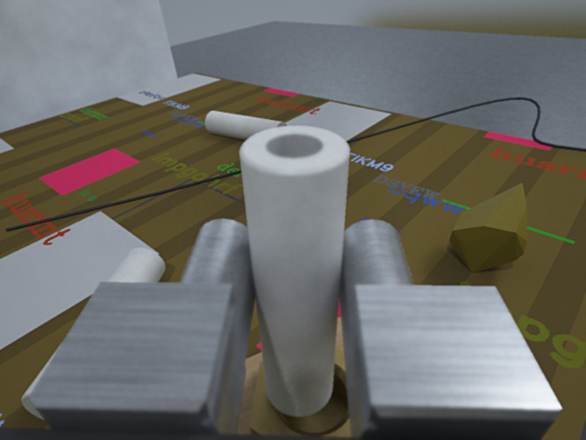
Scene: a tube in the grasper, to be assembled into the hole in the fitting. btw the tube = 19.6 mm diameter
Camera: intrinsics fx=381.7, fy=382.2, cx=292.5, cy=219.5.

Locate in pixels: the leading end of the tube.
[299, 383]

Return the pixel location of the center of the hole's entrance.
[313, 393]

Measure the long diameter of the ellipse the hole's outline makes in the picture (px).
69

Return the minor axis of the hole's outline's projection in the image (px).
66

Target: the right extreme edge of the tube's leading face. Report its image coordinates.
[332, 380]

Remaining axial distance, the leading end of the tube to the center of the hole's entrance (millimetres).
2.3 mm

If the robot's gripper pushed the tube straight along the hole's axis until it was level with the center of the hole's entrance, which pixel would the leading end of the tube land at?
[299, 387]

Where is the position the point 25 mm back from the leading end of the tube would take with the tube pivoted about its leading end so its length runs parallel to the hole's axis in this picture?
[292, 327]

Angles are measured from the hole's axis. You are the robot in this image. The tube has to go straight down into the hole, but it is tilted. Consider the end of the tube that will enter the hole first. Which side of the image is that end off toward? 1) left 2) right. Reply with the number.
1

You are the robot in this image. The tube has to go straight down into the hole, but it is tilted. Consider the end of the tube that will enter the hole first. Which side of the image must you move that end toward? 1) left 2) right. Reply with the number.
2

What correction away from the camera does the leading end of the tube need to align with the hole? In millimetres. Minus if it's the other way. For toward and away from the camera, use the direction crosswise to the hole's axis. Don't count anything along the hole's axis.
-2.4

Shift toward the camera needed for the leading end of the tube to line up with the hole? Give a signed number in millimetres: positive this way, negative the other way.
+2.4

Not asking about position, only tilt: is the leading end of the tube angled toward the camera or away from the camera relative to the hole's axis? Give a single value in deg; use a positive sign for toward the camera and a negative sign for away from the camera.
0
